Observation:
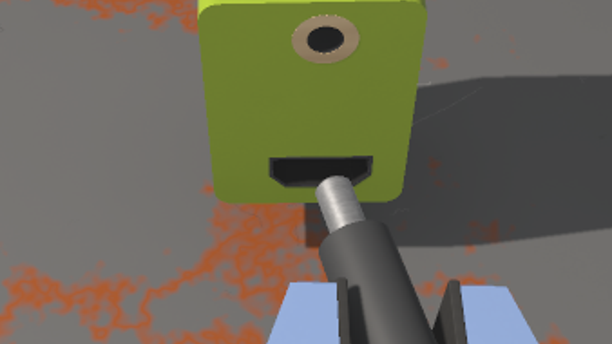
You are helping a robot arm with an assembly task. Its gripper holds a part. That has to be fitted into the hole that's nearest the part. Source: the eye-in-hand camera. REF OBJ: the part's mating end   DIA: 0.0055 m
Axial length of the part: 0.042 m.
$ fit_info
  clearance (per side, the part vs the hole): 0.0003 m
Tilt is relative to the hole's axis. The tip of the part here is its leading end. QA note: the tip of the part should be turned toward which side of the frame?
Right
